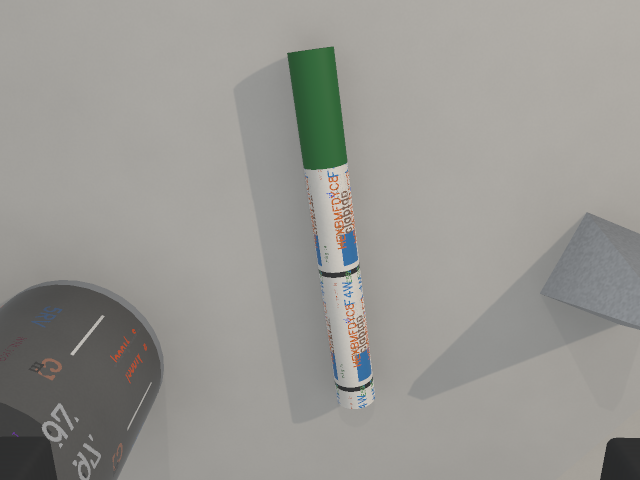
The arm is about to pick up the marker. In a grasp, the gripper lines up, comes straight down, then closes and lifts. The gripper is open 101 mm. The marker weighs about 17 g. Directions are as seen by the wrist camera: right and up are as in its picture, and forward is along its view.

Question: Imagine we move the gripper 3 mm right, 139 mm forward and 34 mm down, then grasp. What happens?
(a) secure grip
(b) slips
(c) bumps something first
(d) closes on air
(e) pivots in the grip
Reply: d

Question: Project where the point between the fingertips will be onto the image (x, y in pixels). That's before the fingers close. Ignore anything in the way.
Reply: (331, 420)

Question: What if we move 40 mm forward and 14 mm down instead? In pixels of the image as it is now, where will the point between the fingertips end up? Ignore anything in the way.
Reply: (325, 465)

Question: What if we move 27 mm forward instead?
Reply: (325, 425)
